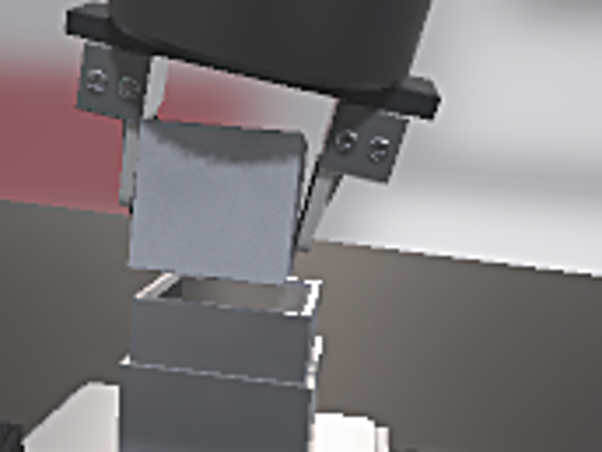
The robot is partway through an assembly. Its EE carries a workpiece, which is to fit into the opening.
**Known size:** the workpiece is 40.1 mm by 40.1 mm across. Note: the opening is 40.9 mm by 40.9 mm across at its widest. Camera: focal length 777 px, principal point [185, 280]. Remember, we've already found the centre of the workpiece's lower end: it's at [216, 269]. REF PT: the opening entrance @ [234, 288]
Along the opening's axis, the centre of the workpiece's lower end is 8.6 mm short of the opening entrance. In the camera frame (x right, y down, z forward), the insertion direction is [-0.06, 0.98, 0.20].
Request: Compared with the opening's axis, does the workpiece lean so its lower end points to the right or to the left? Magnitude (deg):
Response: 2.1 degrees left
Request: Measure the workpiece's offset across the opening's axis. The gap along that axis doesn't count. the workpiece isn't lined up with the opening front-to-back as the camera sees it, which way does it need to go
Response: back, away from the camera
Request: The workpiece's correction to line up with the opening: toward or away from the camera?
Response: Away
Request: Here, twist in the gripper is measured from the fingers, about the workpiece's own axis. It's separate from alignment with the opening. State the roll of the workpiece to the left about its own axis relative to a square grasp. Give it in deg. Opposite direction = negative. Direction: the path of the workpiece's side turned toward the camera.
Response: 3.7
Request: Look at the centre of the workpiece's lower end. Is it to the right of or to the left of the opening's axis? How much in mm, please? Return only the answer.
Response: 5 mm left
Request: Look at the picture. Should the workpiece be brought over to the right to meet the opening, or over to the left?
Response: right
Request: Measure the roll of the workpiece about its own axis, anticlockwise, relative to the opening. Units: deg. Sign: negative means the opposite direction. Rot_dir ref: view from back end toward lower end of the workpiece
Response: 1.9
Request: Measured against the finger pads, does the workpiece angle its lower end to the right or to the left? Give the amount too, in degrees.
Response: 8.3 degrees right
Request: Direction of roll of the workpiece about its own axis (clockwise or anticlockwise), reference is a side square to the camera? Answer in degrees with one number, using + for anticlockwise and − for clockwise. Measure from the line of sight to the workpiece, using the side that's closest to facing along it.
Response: -7.7
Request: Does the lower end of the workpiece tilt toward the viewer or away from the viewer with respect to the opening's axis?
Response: Toward
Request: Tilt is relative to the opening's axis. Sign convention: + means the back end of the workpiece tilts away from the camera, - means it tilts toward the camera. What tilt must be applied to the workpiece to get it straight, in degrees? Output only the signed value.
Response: -3.8
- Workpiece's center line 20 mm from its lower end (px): [224, 196]
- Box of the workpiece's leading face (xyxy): [130, 255, 291, 287]
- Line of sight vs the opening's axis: 78.1 degrees
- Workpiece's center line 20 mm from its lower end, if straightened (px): [221, 196]
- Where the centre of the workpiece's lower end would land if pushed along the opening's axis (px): [214, 299]
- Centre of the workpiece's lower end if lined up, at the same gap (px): [236, 260]
